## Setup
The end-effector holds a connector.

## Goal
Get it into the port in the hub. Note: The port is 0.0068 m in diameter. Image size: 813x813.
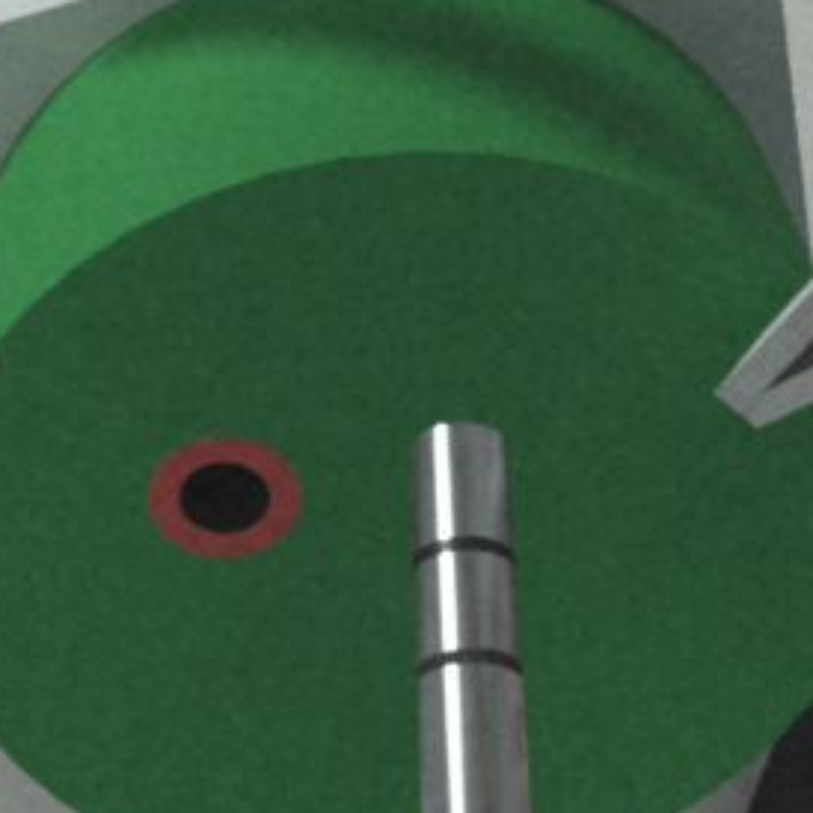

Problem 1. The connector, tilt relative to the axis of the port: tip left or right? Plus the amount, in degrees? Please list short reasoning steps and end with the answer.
Tip at (458, 437)
20 mm back along its center line: (471, 724)
If it were straight, that would be at (492, 651)
The difference has a component of 19.6 px left
At about 17.3 px/mm, that's 19.6 / 17.3 = 1.1 mm
Its rear end leans asin(1.1 / 20) = 3° that way, so its tip points right
So: 3° right
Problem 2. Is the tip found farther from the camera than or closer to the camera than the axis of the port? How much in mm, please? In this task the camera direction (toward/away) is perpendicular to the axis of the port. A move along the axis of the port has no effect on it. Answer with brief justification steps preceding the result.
Tip at (458, 437), port at (224, 498)
Gap along the axis ≈ 14.3 mm
Pushed straight in, it lands at (438, 313)
Its miss has a component of 167.1 px closer to the camera
Scale that way ≈ 11.34 px/mm
Offset = 167.1 / 11.34 = 14.7 mm
So: 14.7 mm closer
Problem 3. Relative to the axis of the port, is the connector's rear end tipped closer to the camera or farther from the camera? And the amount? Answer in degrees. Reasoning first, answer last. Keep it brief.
Tip at (458, 437)
20 mm back along its center line: (471, 724)
If it were straight, that would be at (492, 651)
The difference has a component of 86.7 px farther from the camera
At about 12.31 px/mm, that's 86.7 / 12.31 = 7.0 mm
Its rear end leans asin(7.0 / 20) = 20° that way, so its tip points closer to the camera
So: 20° farther
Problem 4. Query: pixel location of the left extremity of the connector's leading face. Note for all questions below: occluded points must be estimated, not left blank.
(423, 438)
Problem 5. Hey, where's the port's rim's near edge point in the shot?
(219, 461)
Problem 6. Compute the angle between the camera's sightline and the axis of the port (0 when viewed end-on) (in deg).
39
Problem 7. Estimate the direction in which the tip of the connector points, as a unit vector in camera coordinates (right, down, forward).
[-0.02, -0.90, 0.43]
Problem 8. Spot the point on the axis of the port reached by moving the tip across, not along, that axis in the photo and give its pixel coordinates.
(225, 627)
